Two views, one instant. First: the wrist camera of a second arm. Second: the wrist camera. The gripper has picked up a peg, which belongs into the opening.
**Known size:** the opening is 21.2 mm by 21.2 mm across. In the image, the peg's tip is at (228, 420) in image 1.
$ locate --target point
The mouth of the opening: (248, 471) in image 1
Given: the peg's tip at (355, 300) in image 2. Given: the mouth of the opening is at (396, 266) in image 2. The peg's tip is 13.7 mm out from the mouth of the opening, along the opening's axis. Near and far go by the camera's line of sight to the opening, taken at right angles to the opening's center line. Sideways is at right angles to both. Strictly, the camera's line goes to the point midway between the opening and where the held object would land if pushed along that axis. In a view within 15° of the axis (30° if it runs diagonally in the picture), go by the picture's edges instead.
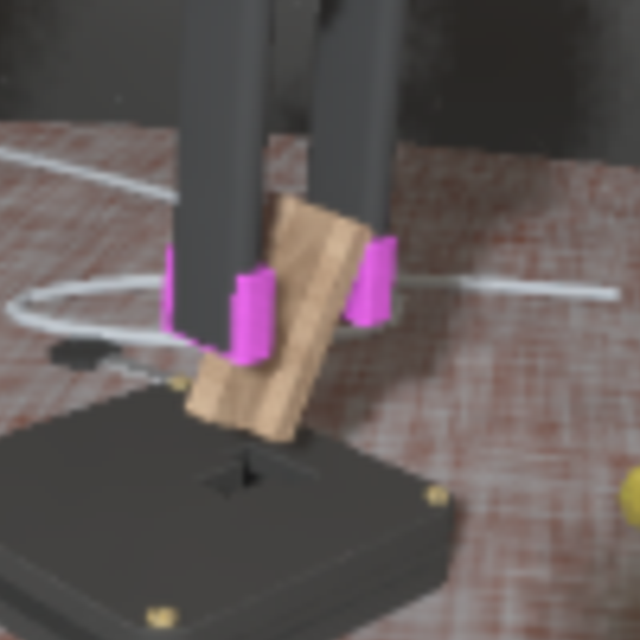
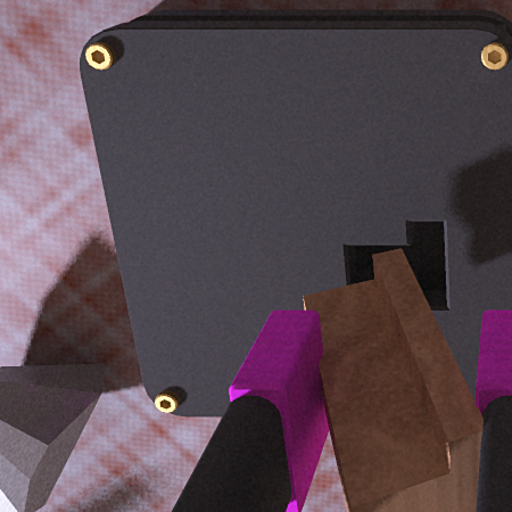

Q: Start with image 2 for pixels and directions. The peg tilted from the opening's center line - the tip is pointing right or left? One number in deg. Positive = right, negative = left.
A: -23
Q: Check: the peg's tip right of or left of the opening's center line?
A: Left
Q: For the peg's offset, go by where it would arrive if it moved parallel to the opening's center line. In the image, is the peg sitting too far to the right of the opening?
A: No
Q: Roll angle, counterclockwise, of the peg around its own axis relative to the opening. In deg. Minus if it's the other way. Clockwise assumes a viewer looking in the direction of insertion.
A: 0
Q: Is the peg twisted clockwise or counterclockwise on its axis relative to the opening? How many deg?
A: 0 degrees
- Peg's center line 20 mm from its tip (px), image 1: (262, 333)
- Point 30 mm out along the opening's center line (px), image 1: (251, 343)
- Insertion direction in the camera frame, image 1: [-0.08, 0.85, 0.51]
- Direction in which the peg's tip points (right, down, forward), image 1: [-0.38, 0.90, 0.23]
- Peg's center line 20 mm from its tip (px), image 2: (378, 367)
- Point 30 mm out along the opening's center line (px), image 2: (367, 355)
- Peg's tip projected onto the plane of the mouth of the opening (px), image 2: (370, 264)
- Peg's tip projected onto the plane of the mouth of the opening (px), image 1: (227, 478)
